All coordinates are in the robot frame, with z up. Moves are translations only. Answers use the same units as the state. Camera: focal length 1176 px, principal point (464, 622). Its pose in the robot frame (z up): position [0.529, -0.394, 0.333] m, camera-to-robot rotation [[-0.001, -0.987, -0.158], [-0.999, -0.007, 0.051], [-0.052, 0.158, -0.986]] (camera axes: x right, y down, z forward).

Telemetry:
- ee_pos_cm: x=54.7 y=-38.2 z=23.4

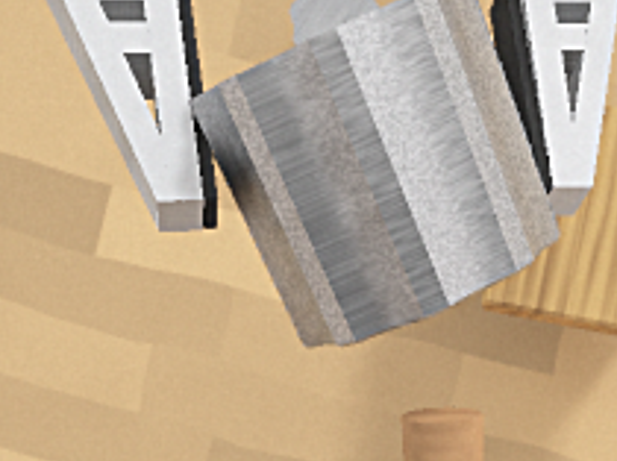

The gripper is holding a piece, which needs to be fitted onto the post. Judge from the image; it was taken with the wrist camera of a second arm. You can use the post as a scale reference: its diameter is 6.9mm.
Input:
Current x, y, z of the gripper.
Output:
x=54.7 y=-38.2 z=23.4
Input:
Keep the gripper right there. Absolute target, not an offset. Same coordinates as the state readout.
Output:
x=54.7 y=-38.2 z=23.4
